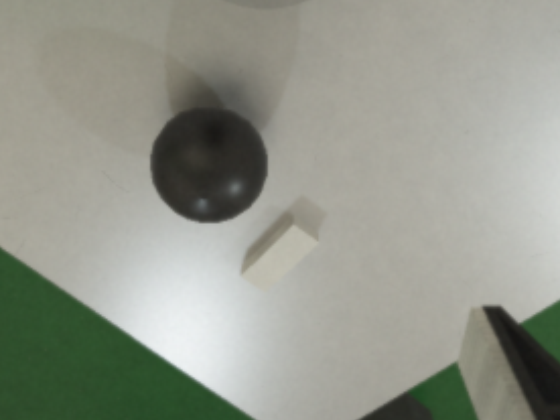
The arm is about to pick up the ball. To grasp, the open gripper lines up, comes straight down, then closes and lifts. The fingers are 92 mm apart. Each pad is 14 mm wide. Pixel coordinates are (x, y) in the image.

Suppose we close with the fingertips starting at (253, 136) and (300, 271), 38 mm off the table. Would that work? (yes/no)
no
